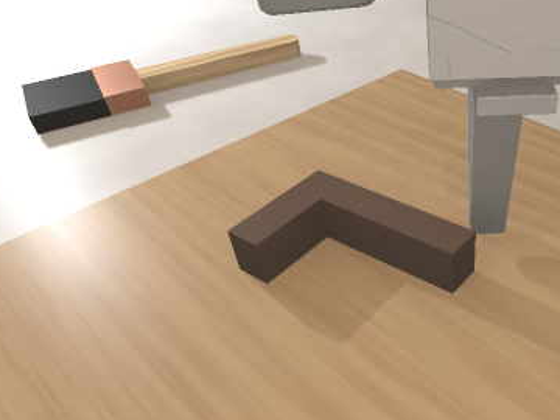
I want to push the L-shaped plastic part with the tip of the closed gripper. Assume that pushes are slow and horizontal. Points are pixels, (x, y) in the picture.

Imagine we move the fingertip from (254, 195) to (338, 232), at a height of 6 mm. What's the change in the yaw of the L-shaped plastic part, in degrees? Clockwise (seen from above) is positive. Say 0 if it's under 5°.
0

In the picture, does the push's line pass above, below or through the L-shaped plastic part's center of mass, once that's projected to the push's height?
Through it

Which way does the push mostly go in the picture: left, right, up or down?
right
